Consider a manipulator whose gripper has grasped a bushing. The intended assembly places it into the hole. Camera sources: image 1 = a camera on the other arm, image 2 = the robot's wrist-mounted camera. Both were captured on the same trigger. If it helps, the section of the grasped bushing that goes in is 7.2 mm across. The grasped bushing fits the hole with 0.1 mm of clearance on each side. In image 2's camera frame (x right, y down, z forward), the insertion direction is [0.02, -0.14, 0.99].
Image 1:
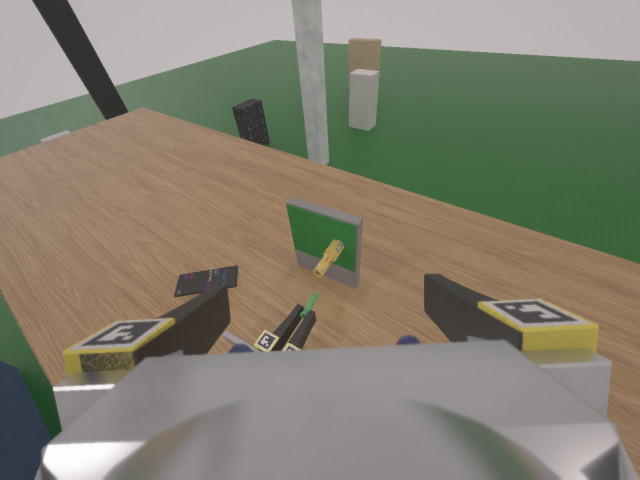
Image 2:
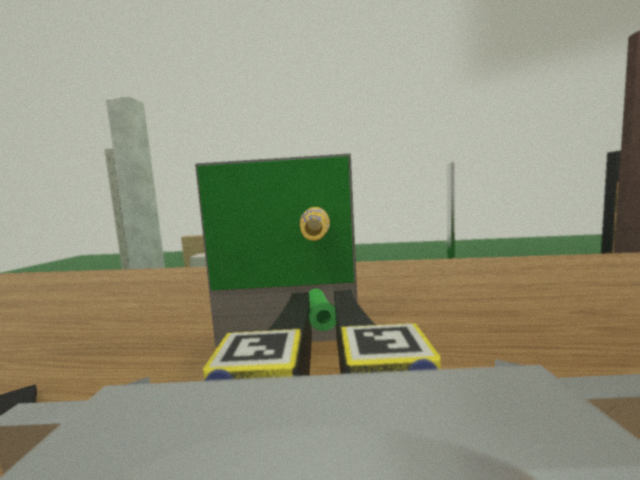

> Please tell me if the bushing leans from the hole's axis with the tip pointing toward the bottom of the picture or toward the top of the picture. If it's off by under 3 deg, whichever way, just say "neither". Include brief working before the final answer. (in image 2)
Tip at [315, 297]
20 mm back along its center line: [320, 309]
If it were straight, that would be at [314, 313]
The difference has a component of 3.8 px toward the top of the picture
At about 2.65 px/mm, that's 3.8 / 2.65 = 1.4 mm
Its rear end leans asin(1.4 / 20) = 4° that way, so its tip points toward the bottom of the picture
So: Down
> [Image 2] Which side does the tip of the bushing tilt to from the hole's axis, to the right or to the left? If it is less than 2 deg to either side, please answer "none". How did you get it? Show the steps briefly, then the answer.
Tip at [315, 297]
20 mm back along its center line: [320, 309]
If it were straight, that would be at [314, 313]
The difference has a component of 6.0 px to the right
At about 2.76 px/mm, that's 6.0 / 2.76 = 2.2 mm
Its rear end leans asin(2.2 / 20) = 6° that way, so its tip points to the left
So: Left
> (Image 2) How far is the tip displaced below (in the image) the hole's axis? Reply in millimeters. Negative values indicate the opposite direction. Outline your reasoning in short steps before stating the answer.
Tip at [315, 297], hole at [313, 227]
Gap along the axis ≈ 7.4 mm
Pushed straight in, it lands at [316, 292]
Its miss has a component of 64.2 px toward the bottom of the picture
Scale that way ≈ 2.24 px/mm
Offset = 64.2 / 2.24 = 28.7 mm
So: 28.7
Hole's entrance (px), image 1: [317, 273]
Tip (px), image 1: [315, 294]
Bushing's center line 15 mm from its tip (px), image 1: [309, 305]
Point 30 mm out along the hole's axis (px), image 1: [302, 296]
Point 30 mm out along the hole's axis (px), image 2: [311, 236]
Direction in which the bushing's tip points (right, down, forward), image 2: [-0.09, -0.07, 0.99]
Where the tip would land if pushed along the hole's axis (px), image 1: [319, 289]
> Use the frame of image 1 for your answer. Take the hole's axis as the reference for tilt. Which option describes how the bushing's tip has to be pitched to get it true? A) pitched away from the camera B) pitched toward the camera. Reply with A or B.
B
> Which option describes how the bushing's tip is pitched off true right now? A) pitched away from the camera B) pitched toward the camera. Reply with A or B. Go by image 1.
A
